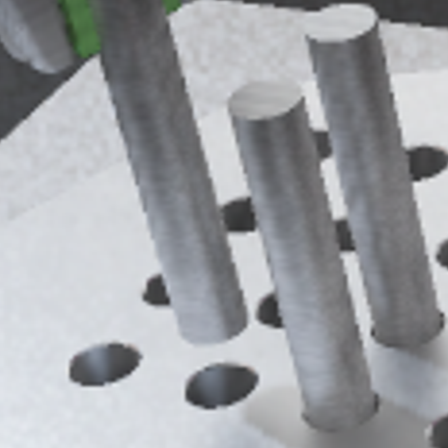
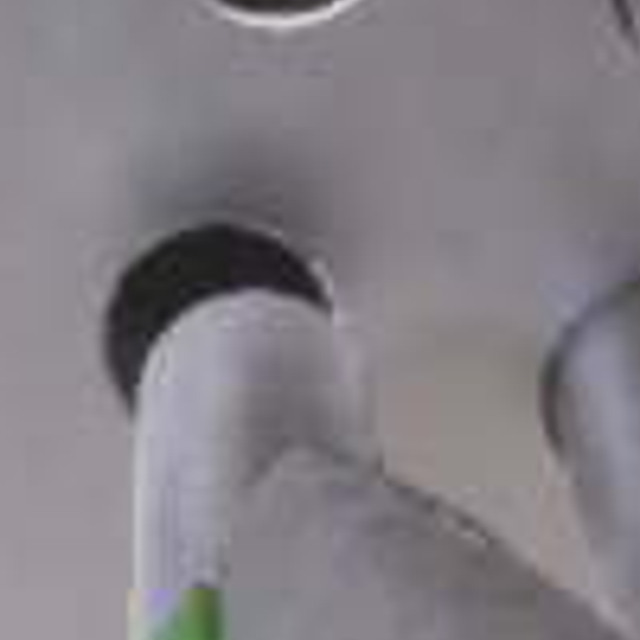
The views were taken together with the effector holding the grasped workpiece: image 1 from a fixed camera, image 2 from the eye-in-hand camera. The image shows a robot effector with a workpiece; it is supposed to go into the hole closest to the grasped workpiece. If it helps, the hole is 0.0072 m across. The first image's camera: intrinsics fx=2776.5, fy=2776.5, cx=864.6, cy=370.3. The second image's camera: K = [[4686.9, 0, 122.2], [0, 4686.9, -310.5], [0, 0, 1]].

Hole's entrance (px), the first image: (220, 384)
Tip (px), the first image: (214, 324)
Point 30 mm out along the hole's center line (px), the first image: (150, 132)
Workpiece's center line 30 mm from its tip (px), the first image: (140, 64)
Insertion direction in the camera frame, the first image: [0.08, 0.79, 0.60]
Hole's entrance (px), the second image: (220, 339)
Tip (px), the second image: (254, 404)
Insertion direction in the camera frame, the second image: [0.01, -0.17, 0.99]
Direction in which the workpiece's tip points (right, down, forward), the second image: [0.01, -0.18, 0.98]
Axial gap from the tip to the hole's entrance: 7 mm
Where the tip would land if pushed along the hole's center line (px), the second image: (250, 328)
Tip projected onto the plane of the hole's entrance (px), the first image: (230, 383)
